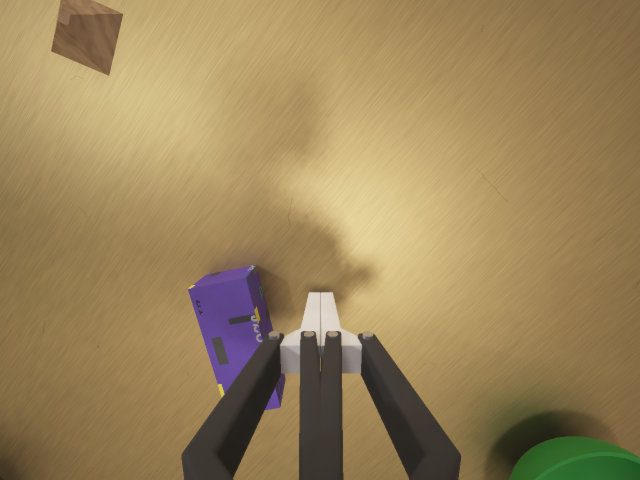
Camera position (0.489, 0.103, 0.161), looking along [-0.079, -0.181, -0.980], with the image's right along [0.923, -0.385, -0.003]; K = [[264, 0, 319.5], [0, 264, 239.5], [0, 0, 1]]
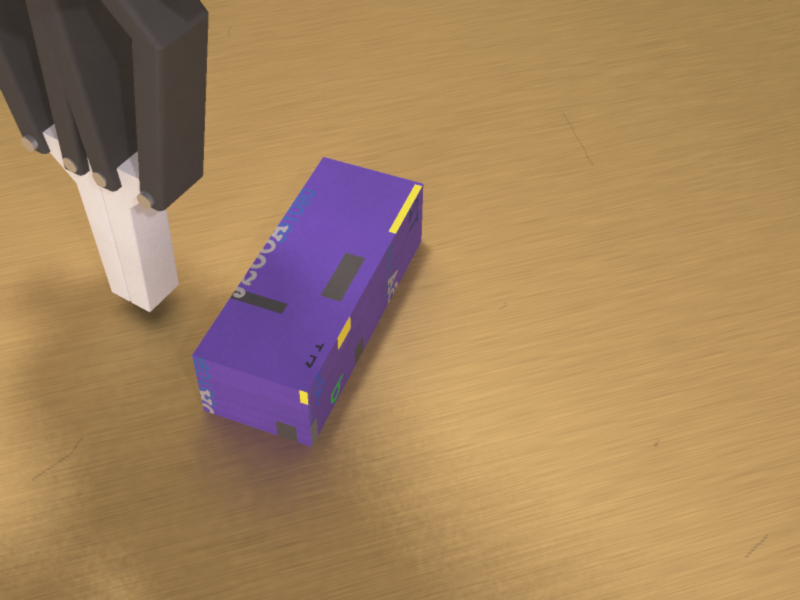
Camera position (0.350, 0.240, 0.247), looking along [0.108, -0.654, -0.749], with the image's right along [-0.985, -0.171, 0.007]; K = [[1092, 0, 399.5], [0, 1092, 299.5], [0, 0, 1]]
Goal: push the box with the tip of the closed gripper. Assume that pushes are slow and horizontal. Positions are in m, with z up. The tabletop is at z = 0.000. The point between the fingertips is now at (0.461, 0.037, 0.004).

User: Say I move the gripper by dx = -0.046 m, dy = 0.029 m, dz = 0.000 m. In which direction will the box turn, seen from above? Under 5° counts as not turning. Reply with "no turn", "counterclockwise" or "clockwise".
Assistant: counterclockwise

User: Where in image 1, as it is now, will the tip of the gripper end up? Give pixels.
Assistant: (235, 289)

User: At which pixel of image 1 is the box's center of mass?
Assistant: (242, 339)
